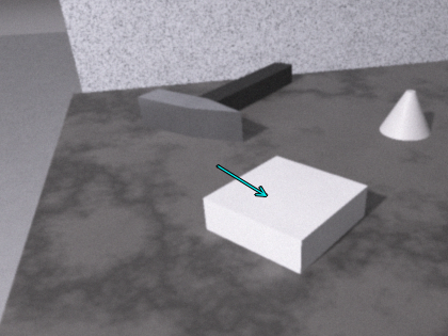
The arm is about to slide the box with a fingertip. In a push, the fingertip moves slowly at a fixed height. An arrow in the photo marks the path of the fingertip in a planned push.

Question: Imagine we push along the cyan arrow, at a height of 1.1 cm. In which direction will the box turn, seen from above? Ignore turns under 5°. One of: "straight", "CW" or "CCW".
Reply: straight
